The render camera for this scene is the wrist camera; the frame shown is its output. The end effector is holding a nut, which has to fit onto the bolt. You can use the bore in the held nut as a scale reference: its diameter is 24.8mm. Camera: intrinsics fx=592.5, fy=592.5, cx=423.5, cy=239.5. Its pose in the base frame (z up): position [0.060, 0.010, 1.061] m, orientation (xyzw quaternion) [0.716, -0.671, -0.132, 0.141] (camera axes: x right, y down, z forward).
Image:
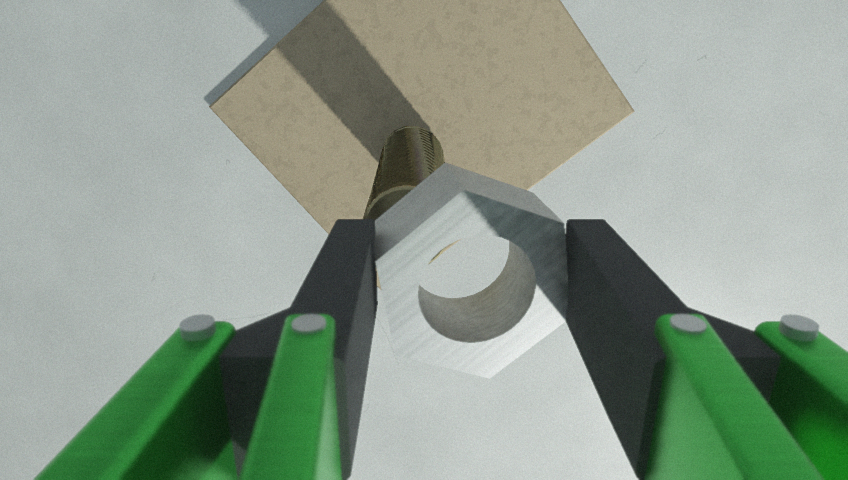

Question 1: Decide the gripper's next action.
Tilt the nut's tail end 8° left, pivoting on its leading end. Move the nut 12.5 mm left. Then guide it straight on.

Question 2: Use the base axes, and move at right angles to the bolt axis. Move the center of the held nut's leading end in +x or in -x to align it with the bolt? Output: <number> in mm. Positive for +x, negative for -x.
-0.8

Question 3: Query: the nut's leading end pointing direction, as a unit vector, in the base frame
[0.00, 0.14, -0.99]

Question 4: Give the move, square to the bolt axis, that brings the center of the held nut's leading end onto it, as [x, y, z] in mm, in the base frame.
[-0.8, 12.5, 0.0]

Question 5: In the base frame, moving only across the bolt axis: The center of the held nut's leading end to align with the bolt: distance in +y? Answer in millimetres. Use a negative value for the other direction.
+12.5

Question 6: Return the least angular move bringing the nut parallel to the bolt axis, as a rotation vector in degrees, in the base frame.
[-8, 0, 0]

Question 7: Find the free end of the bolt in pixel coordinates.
(407, 229)

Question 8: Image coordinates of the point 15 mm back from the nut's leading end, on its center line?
(472, 279)

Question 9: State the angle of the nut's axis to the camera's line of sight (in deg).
26

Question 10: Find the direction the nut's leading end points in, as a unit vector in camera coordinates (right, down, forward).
[-0.14, -0.38, 0.91]

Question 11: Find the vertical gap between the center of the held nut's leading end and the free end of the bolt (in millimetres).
14.4

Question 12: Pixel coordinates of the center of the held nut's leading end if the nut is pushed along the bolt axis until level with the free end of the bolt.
(455, 229)
